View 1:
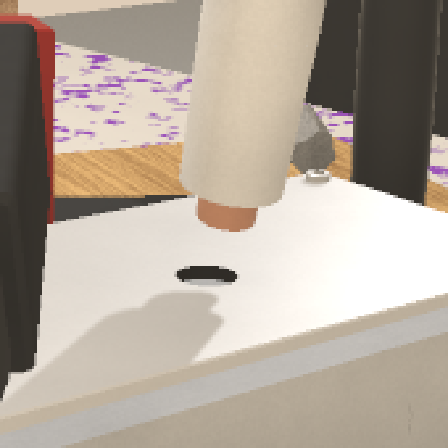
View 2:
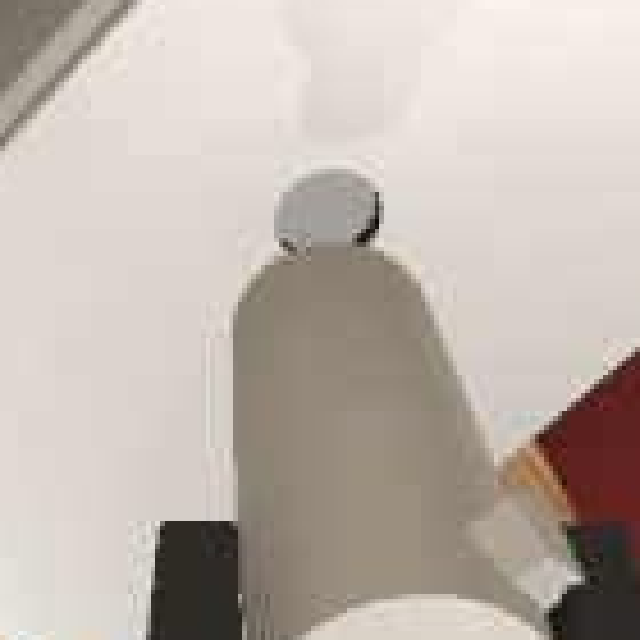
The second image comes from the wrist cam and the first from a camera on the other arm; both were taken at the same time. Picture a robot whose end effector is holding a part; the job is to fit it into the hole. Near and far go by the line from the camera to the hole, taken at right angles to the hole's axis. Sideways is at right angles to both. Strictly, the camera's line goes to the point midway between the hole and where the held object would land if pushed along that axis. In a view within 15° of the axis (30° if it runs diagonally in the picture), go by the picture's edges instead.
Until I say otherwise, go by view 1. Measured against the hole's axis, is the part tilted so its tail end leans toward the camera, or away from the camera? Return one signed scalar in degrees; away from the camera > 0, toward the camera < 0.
-7.2

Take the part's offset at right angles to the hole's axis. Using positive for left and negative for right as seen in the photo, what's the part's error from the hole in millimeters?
-3.1 mm

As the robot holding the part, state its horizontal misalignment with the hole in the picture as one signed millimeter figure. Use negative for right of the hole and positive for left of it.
-3.1 mm

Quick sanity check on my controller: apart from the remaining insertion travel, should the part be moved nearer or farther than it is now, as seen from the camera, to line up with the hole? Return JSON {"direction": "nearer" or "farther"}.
{"direction": "nearer"}
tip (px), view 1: (225, 218)
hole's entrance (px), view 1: (206, 275)
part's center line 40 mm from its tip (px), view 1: (261, 17)
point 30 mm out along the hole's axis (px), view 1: (212, 120)
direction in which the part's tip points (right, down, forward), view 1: [-0.15, 0.91, 0.39]
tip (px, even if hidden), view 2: (325, 300)
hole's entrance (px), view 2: (329, 217)
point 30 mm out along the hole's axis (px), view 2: (405, 379)
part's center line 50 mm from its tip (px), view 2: (388, 605)
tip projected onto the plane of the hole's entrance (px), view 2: (303, 250)
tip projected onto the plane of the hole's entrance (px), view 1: (223, 270)

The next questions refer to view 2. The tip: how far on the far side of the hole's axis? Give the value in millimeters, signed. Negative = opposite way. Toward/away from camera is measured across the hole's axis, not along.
2.5

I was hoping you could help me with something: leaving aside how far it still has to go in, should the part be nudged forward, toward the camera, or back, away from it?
forward
